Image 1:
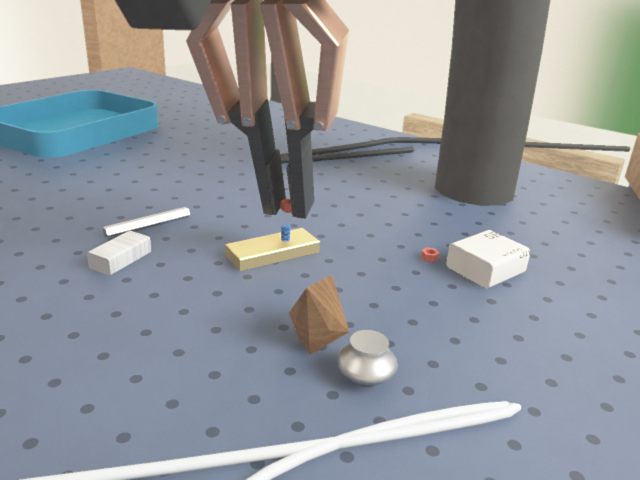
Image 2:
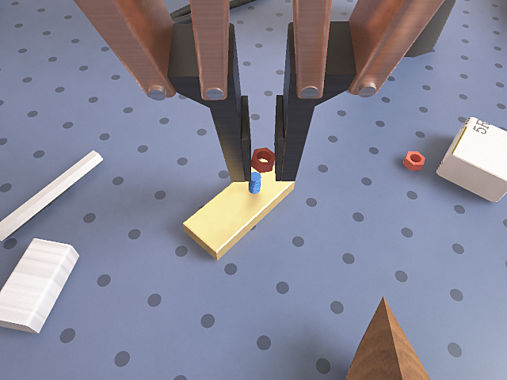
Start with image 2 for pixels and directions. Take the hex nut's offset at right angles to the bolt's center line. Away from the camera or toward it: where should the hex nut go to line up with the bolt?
Away from it

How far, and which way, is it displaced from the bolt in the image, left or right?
3 mm right

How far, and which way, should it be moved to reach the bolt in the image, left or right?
3 mm left

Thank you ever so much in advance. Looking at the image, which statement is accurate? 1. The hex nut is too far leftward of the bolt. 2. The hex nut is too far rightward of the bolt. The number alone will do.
2
